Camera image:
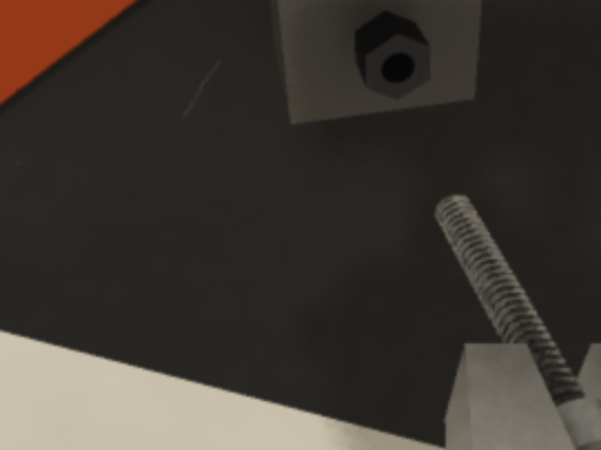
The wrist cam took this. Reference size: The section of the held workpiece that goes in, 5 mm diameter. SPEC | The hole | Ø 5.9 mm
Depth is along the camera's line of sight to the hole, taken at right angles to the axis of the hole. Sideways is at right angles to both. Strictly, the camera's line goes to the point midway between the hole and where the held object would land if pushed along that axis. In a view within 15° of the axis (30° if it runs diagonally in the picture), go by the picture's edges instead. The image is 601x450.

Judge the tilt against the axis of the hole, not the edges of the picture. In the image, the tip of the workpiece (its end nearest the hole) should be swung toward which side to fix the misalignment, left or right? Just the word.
right

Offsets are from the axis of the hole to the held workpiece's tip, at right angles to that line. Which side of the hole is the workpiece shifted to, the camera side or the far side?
The far side, 3.1 mm.

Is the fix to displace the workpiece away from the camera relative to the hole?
No

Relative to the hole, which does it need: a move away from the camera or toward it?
toward

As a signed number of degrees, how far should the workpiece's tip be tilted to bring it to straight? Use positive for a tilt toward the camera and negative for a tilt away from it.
-4°

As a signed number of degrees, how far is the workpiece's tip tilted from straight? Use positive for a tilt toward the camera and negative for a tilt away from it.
+4°

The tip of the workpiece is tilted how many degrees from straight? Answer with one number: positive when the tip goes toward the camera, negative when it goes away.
+4°

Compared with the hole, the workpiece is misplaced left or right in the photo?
Left

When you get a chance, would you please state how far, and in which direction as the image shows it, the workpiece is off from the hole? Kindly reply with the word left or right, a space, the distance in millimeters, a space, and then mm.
left 1.9 mm
